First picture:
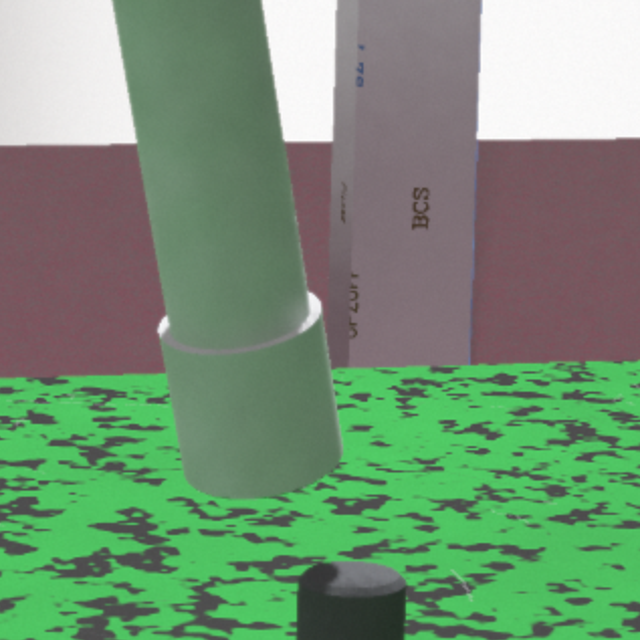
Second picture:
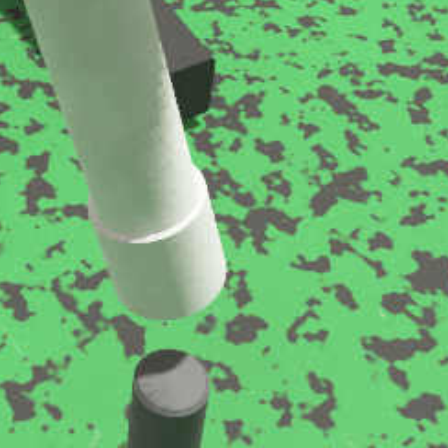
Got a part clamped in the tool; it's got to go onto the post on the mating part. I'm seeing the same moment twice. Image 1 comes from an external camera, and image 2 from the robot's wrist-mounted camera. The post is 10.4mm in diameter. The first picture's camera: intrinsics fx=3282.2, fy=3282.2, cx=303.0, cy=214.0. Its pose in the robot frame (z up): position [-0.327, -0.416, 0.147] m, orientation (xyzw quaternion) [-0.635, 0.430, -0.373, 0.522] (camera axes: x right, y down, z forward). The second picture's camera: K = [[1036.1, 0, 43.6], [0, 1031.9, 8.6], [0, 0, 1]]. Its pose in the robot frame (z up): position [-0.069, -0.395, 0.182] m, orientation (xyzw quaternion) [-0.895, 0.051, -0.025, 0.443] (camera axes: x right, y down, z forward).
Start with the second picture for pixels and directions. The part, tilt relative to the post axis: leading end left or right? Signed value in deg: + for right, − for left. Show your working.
Leading end at [169, 275]
30 mm back along its center line: [120, 111]
If it were straight, that would be at [188, 113]
The difference has a component of 67.8 px left
At about 8.44 px/mm, that's 67.8 / 8.44 = 8.0 mm
Its upper end leans asin(8.0 / 30) = 15° that way, so its leading end points right
Final answer: 15
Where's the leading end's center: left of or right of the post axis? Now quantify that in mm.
2.0 mm left
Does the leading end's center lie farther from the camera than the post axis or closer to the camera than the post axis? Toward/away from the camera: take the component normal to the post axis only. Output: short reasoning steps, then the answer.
The second picture: leading end at [169, 275], post at [171, 379]
The first picture: leading end at [263, 462], post at [352, 574]
Let g be the gap along the axis, d the offset away from the second picture's camera, and s the offset to the right in the second picture
s ≈ -2.0 mm
In the second picture it looks 13.2 mm out along the axis: 0.55 g + 0.83 d + 0.01 s = 13.2
In the first picture it looks 10.3 mm out along the axis: 0.96 g + 0.17 d + 0.22 s = 10.3
Solving: g = 9.5 mm, d = 9.6 mm
Final answer: Farther
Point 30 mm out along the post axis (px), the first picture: [360, 264]
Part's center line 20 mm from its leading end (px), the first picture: [232, 273]
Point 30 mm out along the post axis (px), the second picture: [191, 230]
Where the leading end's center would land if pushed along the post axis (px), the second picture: [164, 318]
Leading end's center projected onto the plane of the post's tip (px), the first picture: [261, 559]
